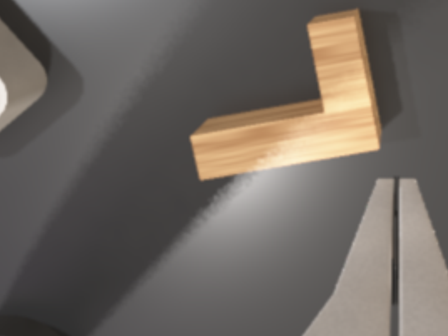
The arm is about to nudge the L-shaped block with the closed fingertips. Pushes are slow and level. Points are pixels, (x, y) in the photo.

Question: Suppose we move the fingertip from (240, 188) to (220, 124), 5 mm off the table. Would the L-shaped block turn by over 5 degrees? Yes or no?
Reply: Yes
